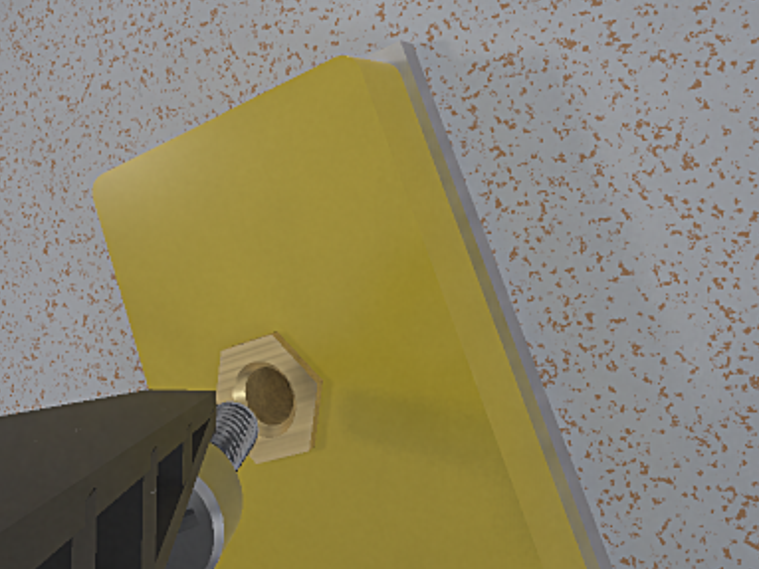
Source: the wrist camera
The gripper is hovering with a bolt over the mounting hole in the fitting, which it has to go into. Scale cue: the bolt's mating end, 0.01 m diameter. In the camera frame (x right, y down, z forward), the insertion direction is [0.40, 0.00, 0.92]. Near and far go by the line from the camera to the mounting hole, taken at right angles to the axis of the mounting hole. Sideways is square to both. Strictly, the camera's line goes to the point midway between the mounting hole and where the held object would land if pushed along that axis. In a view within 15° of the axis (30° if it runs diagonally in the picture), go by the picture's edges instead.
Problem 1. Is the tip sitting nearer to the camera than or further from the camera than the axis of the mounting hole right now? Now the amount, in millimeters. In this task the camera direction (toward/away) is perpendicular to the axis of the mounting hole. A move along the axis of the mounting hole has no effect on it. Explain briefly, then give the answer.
Tip at [233, 426], mounting hole at [263, 399]
Gap along the axis ≈ 12.0 mm
Pushed straight in, it lands at [271, 401]
Its miss has a component of 6.1 px nearer to the camera
Scale that way ≈ 4.14 px/mm
Offset = 6.1 / 4.14 = 1.5 mm
So: 1.5 mm nearer
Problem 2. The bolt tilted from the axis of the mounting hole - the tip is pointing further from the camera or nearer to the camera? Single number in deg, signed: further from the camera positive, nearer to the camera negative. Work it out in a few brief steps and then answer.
If it were straight, the bolt would be seen about 44° from end-on
It's seen about 31° from end-on
Its rear end leans 44 - 31 = 13° nearer to the camera, so its tip points further from the camera
So: 13
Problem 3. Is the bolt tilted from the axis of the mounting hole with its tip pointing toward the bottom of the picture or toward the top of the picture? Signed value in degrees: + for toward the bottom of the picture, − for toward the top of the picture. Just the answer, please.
-11
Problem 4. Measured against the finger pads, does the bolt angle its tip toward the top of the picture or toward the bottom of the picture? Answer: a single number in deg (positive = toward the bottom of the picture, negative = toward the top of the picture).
0
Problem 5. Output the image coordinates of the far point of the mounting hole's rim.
[244, 412]
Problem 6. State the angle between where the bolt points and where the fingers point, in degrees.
5
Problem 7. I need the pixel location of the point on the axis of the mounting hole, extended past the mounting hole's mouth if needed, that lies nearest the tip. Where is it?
[225, 424]
